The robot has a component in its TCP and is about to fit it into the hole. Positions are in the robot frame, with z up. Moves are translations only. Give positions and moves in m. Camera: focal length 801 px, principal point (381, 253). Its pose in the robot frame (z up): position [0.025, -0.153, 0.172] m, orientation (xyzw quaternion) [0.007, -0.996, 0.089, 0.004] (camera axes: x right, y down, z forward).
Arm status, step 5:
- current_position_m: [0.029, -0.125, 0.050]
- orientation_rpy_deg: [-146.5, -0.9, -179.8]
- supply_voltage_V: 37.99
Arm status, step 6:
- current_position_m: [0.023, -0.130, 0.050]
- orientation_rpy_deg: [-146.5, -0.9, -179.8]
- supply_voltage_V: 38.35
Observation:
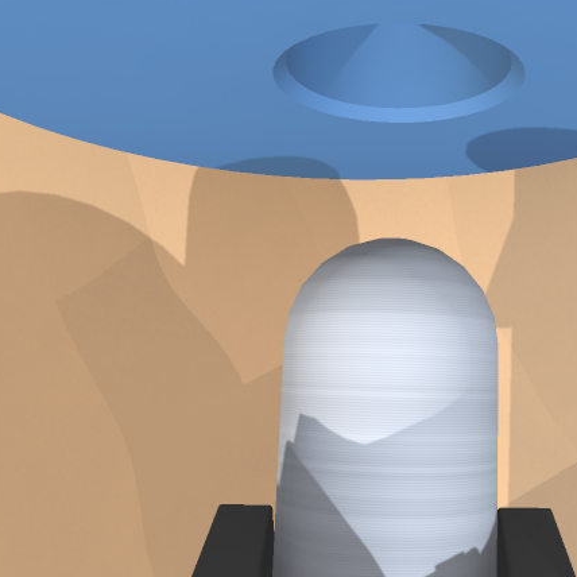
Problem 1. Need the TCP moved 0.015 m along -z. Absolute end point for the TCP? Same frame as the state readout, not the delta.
[0.023, -0.130, 0.035]

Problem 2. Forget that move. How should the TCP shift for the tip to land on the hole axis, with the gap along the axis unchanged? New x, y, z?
[0.023, -0.130, 0.055]
